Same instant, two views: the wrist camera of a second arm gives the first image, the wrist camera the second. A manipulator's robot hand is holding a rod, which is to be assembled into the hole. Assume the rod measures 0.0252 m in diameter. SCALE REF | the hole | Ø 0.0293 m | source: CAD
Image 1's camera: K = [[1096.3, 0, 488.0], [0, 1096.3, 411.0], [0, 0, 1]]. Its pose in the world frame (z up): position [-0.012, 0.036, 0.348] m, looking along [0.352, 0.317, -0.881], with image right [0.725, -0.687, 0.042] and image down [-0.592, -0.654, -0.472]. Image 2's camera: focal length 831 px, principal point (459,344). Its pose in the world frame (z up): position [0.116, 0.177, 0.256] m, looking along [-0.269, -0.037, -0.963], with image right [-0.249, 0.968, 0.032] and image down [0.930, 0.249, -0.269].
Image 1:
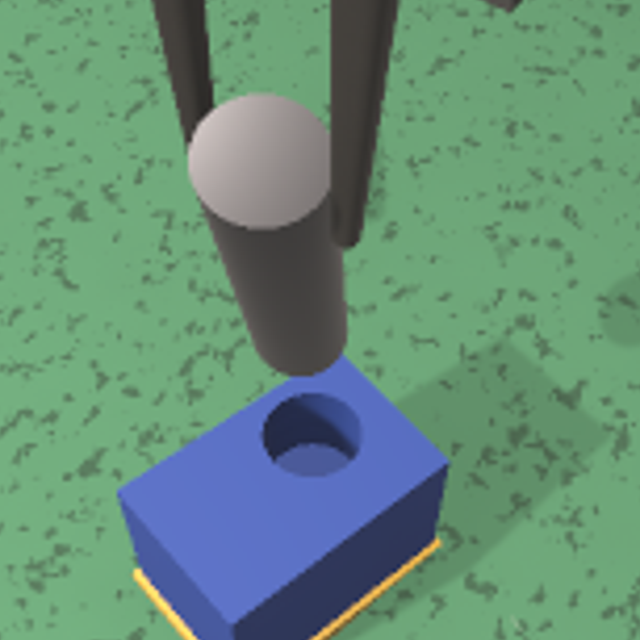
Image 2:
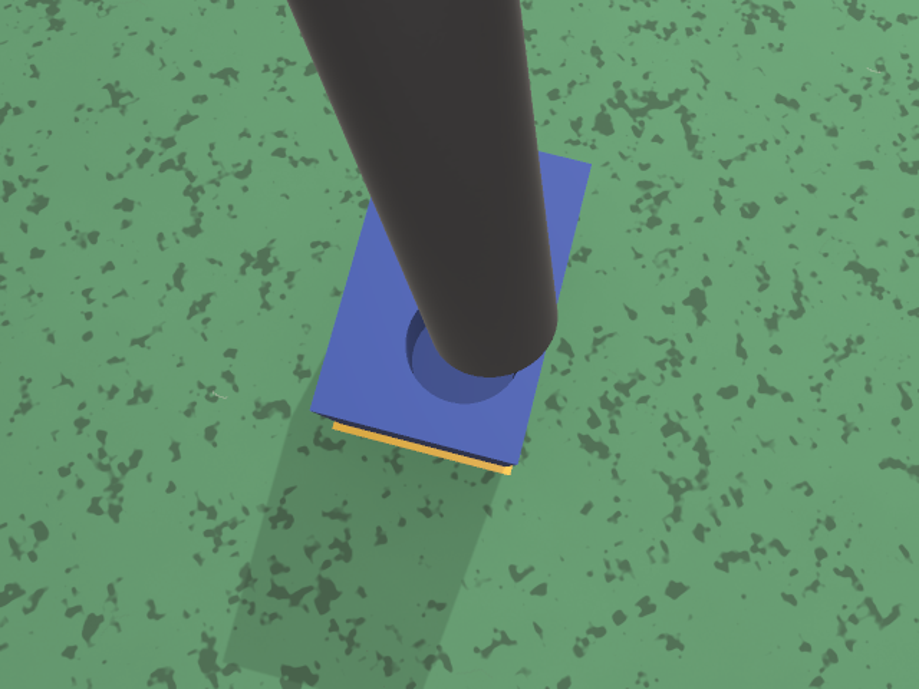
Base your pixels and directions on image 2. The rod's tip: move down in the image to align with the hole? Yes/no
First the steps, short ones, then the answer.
Tip at (492,318), hole at (464,344)
Gap along the axis ≈ 44.5 mm
Pushed straight in, it lands at (485,351)
Its miss has a component of 6.8 px down in the image
Scale that way ≈ 4.0 px/mm
Offset = 6.8 / 4.0 = 1.7 mm
=> no

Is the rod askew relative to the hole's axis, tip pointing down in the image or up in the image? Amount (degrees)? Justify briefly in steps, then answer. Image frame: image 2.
Tip at (492,318)
50 mm back along its center line: (447,151)
If it were straight, that would be at (508,250)
The difference has a component of 106.2 px up in the image
At about 6.96 px/mm, that's 106.2 / 6.96 = 15.3 mm
Its tail end leans asin(15.3 / 50) = 18° that way, so its tip points down in the image
=> down, 18 degrees
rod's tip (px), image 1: (300,331)
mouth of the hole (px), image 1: (312,434)
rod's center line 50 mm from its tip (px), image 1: (285,264)
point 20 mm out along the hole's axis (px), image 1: (312,396)
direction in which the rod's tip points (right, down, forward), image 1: [-0.10, 0.22, 0.97]
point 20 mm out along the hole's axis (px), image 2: (465,331)
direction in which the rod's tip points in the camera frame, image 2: [0.16, 0.45, 0.88]
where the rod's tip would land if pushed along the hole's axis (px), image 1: (302,421)

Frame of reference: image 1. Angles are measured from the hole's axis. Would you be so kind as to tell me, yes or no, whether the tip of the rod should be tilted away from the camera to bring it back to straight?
No
